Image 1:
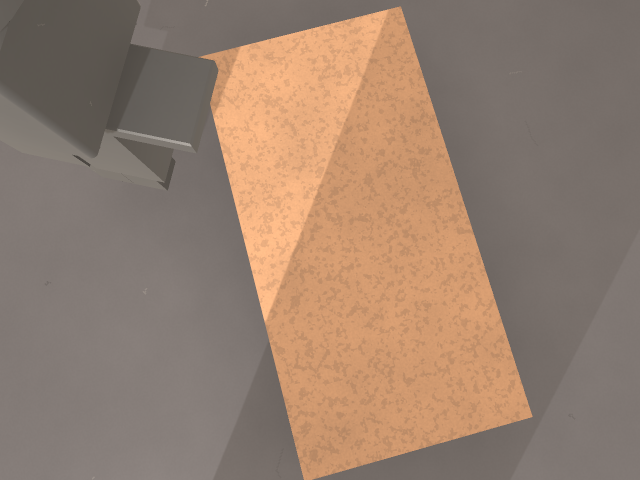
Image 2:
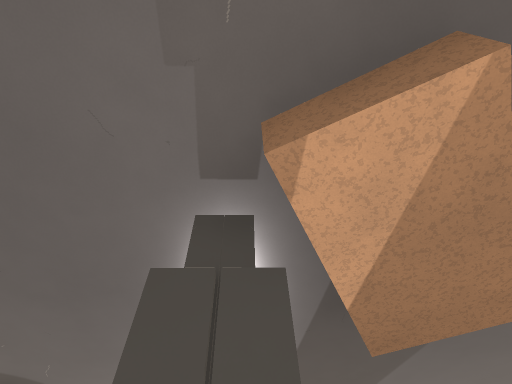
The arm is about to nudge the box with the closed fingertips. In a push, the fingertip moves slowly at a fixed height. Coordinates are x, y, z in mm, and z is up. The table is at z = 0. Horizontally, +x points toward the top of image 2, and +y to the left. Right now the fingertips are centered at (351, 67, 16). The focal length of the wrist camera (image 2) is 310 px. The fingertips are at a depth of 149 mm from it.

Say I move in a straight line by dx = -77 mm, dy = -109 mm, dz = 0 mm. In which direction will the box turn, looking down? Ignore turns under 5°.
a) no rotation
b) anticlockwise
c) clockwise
b

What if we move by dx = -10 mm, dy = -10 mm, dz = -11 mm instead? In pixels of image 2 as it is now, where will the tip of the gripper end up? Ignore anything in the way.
(246, 225)

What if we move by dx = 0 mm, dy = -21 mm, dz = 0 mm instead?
(269, 224)

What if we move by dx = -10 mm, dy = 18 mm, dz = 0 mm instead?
(190, 240)
